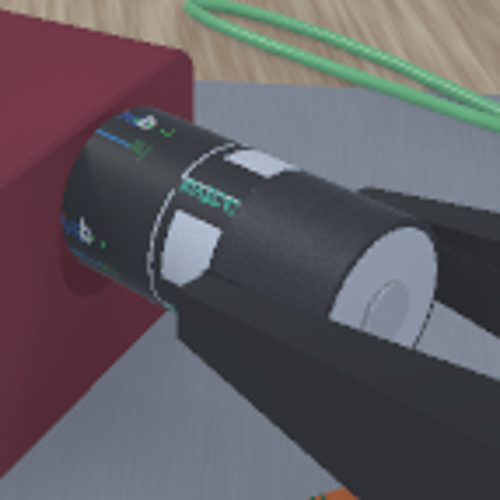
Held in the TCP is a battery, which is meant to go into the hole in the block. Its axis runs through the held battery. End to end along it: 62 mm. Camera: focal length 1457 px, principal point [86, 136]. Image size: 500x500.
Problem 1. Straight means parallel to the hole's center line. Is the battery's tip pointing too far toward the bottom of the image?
No
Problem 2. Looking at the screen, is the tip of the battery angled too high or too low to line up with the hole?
Too high
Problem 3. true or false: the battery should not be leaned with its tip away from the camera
true
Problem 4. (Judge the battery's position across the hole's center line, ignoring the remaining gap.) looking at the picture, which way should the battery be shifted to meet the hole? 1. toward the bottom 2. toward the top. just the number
1
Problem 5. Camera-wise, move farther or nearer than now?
Farther
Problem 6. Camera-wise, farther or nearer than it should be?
Nearer
